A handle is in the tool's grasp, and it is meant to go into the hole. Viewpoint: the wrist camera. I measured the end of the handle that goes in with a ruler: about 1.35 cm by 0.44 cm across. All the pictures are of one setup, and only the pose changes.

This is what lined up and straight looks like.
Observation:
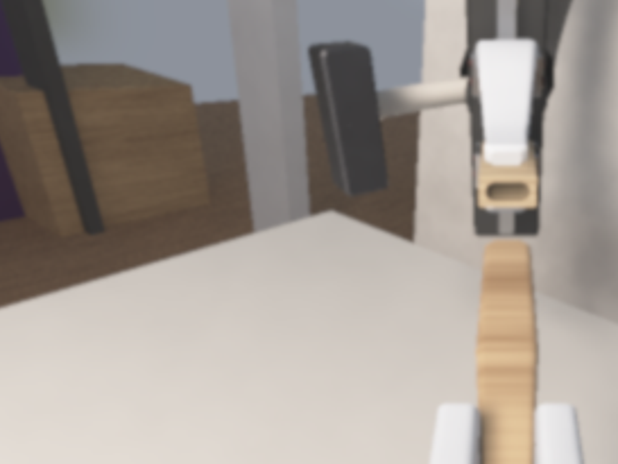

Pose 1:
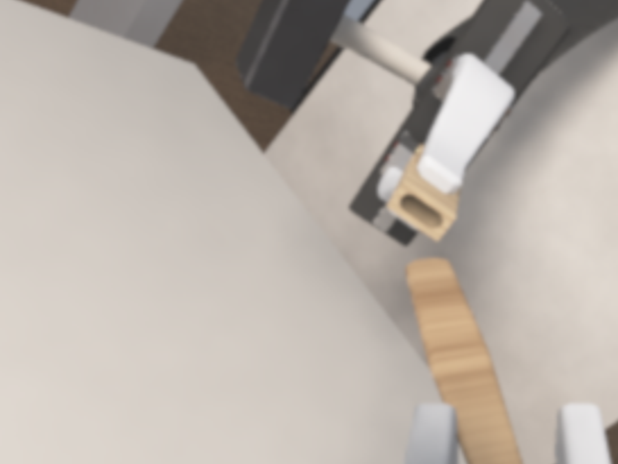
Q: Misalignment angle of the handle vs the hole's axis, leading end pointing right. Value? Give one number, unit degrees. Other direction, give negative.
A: -13
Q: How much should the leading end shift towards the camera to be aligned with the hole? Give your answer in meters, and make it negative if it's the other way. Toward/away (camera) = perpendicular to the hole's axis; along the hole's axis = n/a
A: 0.0021
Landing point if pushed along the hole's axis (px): (436, 222)

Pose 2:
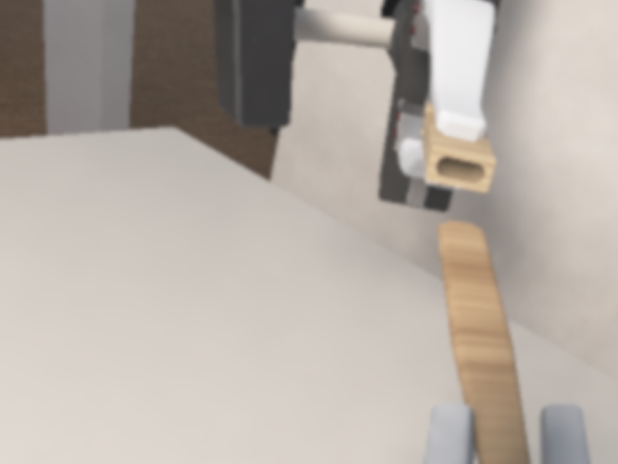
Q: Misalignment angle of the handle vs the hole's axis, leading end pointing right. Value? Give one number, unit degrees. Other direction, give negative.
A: 0
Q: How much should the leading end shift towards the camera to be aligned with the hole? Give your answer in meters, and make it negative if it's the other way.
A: 0.0044
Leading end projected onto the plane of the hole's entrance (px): (452, 184)

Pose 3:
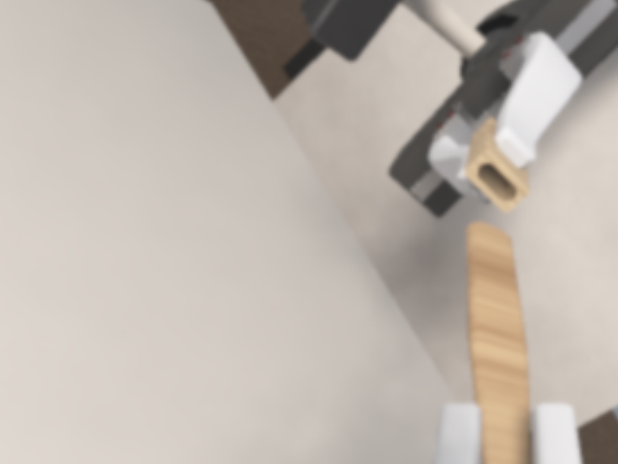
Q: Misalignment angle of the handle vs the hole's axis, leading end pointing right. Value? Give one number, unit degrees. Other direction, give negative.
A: -4
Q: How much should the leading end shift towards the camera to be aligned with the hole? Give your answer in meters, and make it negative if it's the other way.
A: 0.0016
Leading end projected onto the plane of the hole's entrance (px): (491, 186)

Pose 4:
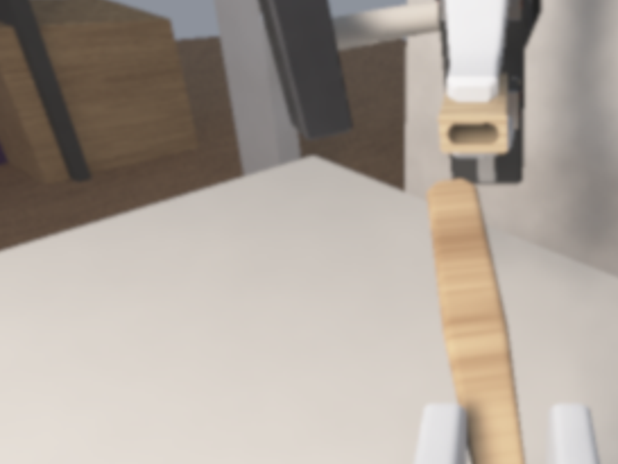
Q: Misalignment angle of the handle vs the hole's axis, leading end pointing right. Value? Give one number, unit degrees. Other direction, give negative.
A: -11
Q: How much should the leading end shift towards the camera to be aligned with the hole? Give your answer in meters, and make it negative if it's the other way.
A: 0.0031
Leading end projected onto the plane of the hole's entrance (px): (458, 141)

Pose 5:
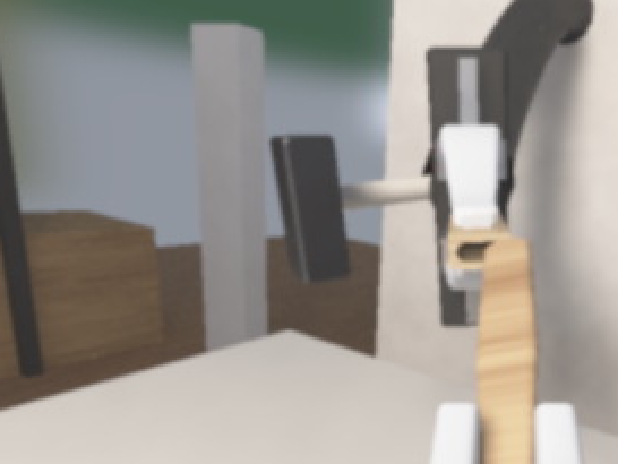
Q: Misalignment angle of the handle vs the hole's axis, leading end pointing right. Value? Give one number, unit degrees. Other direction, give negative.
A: 5
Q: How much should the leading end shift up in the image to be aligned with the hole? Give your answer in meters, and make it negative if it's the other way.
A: -0.0076
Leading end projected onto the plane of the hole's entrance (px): (502, 229)

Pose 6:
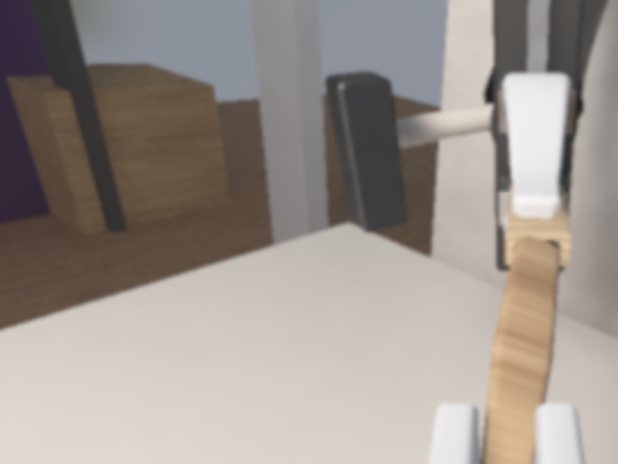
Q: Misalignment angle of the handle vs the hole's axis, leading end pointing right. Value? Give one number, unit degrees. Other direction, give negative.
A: 4
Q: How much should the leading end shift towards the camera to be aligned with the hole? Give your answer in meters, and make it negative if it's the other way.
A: -0.0098
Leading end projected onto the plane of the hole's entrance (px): (538, 221)

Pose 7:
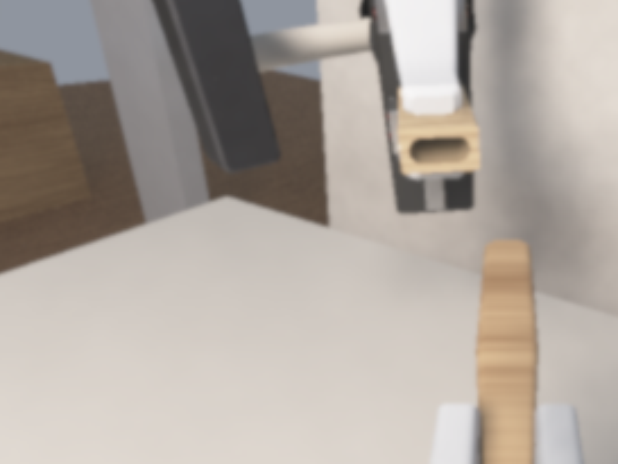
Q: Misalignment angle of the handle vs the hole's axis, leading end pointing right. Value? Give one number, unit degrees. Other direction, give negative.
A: 8
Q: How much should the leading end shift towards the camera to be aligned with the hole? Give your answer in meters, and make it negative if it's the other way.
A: 0.0307
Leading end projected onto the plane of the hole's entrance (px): (506, 239)
